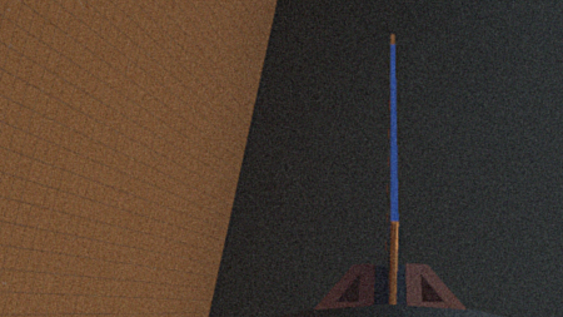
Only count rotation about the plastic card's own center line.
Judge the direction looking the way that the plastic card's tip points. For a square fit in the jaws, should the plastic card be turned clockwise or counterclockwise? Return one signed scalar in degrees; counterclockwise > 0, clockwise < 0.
1
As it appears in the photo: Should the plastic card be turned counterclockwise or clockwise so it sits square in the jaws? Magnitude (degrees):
counterclockwise, 1°
